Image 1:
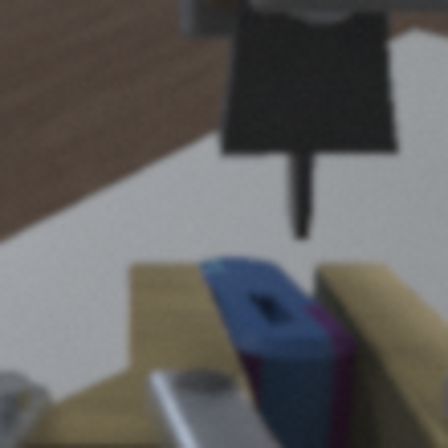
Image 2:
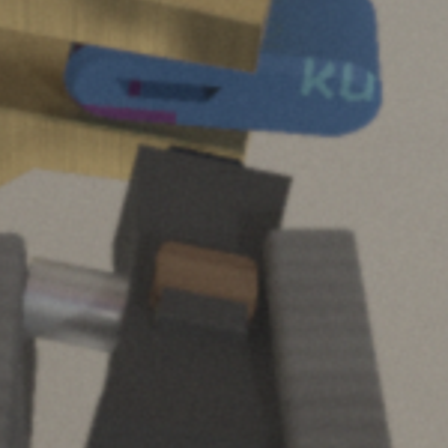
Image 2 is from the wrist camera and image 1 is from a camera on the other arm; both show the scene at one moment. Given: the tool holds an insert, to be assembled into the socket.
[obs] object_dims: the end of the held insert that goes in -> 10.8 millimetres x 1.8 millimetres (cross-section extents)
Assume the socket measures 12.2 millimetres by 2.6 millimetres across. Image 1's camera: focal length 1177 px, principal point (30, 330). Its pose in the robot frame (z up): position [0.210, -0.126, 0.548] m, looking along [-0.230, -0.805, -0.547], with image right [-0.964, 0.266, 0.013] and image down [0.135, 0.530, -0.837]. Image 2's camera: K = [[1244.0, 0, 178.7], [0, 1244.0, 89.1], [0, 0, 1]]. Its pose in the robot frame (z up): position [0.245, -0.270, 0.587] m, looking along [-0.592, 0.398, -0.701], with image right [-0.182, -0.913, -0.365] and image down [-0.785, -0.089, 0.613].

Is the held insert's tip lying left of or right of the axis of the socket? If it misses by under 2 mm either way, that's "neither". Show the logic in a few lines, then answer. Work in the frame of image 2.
Tip at (205, 156), socket at (167, 91)
Gap along the axis ≈ 6.4 mm
Pushed straight in, it lands at (208, 117)
Its miss has a component of 43.1 px right
Scale that way ≈ 8.77 px/mm
Offset = 43.1 / 8.77 = 4.9 mm
So: right
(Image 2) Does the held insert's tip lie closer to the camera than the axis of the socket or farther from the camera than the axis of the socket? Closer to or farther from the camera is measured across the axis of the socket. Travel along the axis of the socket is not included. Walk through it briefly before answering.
Image 2: tip at (205, 156), socket at (167, 91)
Image 1: tip at (298, 232), socket at (271, 308)
Let g be the gap along the axis, d the offset away from image 2's camera, and s the offset to the right in image 2
s ≈ 4.9 mm
In image 2 it looks 6.7 mm out along the axis: 0.67 g + 0.75 d - 0.02 s = 6.7
In image 1 it looks 7.6 mm out along the axis: 0.97 g + 0.05 d + 0.25 s = 7.6
Solving: g = 6.4 mm, d = 3.3 mm
So: farther
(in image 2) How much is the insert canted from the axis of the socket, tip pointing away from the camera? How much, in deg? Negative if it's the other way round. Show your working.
If it were straight, the insert would be seen about 45° from end-on
It's seen about 43° from end-on
Its back end leans 45 - 43 = 2° closer to the camera, so its tip points farther from the camera
So: 2
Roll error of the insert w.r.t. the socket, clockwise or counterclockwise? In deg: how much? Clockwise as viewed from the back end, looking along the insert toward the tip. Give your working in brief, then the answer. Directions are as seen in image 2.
Across its tip, its midline runs from (171, 149) to (238, 163)
Matched to the socket, that would run from (171, 152) to (238, 159)
So it's rolled about 9° clockwise
So: 9 degrees clockwise
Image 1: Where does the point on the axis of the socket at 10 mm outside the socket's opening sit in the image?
(276, 205)
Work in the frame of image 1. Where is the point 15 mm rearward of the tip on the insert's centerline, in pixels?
(303, 77)
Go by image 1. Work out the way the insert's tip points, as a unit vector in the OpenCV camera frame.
[0.04, 0.96, 0.29]
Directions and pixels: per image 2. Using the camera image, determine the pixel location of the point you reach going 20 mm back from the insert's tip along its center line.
(191, 293)
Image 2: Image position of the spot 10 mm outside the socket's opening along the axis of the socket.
(160, 152)
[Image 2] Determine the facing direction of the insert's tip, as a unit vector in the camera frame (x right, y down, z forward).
[0.08, -0.64, 0.77]
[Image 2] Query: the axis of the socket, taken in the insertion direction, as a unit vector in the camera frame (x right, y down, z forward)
[0.07, -0.66, 0.75]
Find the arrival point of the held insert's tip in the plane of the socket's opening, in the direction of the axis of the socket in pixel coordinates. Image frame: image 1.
(294, 295)
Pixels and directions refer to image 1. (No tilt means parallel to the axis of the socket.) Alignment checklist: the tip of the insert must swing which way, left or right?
left
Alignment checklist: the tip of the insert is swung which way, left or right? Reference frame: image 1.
right
